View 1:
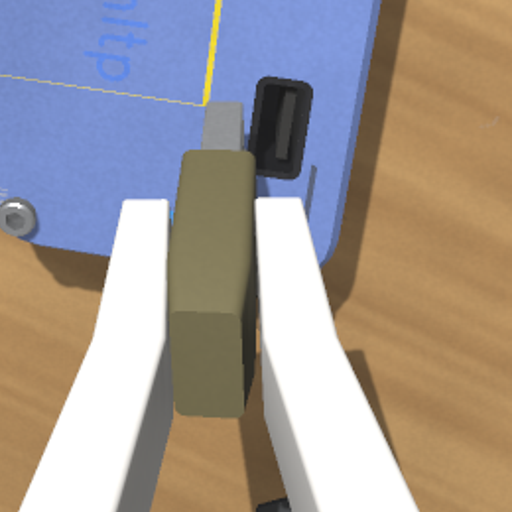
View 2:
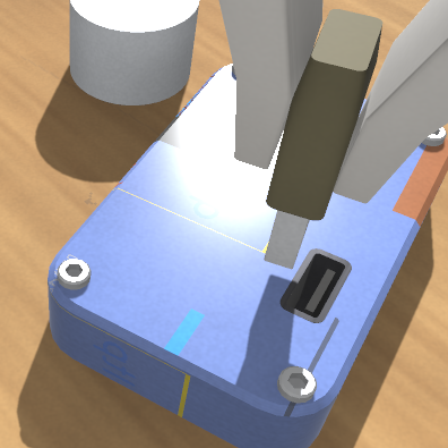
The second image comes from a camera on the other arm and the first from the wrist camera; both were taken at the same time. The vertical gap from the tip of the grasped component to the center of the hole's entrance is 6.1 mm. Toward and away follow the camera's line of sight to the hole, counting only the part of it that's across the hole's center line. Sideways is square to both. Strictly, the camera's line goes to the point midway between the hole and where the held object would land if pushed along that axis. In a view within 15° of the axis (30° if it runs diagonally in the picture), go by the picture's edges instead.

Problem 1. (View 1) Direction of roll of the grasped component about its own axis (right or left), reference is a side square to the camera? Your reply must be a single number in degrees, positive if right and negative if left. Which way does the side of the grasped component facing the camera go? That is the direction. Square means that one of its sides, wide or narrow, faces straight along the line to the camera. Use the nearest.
-6

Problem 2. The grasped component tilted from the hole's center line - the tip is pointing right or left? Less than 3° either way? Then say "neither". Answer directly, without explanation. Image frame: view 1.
neither

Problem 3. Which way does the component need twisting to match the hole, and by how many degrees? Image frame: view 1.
Clockwise, 9°

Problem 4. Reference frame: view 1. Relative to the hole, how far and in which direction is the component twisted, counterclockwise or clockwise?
It's twisted 9° counterclockwise.

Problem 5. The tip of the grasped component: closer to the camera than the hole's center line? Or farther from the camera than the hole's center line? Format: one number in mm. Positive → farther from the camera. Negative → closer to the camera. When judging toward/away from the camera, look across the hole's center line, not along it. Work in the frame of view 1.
-1.2
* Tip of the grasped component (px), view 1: (226,143)
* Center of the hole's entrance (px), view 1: (278,128)
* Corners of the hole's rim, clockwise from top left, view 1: (264,82), (306,88), (292,174), (252,167)
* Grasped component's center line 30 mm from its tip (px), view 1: (211,319)
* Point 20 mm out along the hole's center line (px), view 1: (278,229)
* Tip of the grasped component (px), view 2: (287,239)
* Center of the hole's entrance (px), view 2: (316,284)
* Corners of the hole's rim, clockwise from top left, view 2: (316,252), (346,265), (317,319), (285,304)
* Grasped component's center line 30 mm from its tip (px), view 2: (335,79)
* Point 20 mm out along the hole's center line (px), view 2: (349,193)
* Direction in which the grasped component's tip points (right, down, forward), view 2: [0.00, 0.64, 0.77]
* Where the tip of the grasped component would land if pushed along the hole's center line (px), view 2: (279,264)
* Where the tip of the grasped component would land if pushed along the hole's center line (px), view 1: (228,116)
